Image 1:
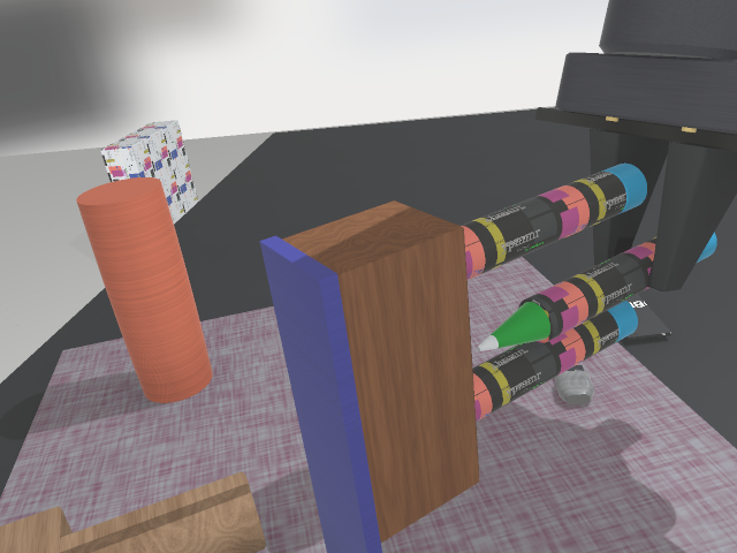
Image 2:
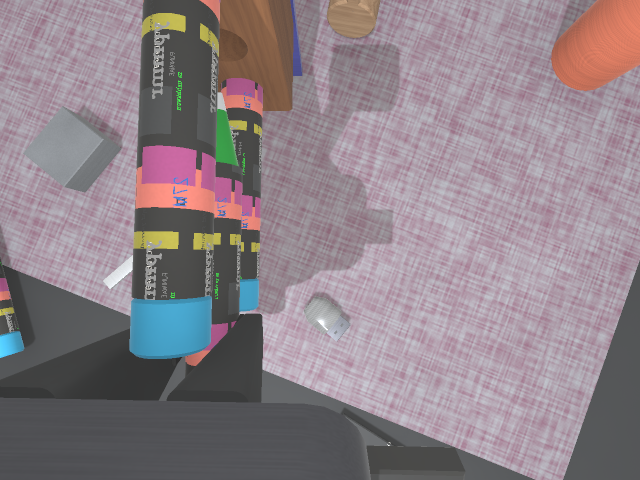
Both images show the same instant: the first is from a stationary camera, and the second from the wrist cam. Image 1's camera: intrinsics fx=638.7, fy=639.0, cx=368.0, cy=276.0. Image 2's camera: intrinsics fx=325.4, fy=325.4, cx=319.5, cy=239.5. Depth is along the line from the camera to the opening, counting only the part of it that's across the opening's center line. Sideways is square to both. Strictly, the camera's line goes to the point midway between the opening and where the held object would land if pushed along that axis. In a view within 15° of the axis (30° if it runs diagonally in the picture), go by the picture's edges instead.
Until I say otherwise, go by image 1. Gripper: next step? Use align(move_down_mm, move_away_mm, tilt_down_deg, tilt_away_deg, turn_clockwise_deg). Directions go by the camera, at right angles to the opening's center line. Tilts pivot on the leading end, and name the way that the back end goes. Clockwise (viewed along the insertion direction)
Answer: align(-8.6, -3.3, 0, 0, 0)
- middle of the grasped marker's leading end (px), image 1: x=478, y=349
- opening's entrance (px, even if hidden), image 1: x=444, y=339
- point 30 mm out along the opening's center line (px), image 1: x=506, y=309
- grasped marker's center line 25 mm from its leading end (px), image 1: x=527, y=324
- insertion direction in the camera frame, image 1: [-0.83, 0.33, -0.44]
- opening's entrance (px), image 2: x=220, y=45
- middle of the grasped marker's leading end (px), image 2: x=219, y=93
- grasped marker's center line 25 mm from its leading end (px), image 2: x=218, y=157
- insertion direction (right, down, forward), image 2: [0.01, -1.00, 0.05]
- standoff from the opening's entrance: 13 mm
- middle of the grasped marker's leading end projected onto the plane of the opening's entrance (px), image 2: x=220, y=60
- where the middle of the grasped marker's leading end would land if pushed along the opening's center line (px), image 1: x=451, y=363
